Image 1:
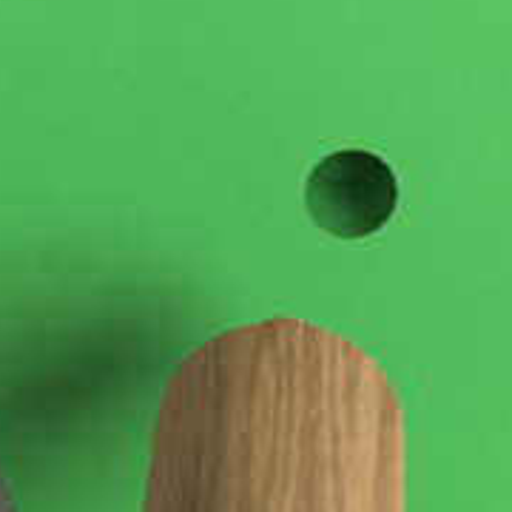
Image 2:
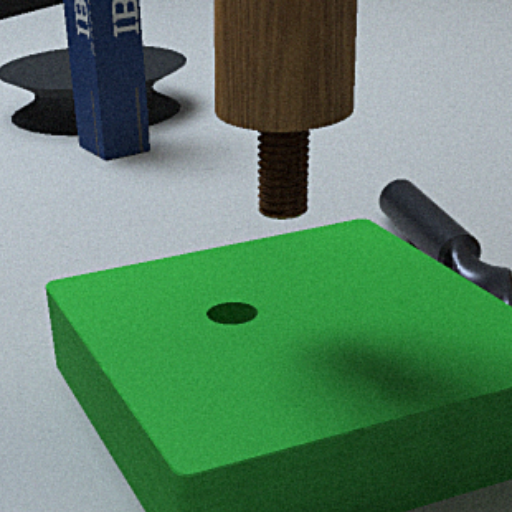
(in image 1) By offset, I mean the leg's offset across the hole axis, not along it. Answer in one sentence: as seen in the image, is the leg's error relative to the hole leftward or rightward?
Its error is leftward.
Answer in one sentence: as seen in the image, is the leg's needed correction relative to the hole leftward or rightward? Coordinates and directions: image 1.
Its needed correction is rightward.
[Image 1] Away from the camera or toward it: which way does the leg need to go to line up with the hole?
toward
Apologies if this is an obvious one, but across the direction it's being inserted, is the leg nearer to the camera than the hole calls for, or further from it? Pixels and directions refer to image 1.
further
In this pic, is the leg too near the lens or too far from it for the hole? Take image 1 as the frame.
Too far
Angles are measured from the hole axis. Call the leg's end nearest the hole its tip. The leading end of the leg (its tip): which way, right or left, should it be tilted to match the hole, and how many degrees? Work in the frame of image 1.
Left, 2°
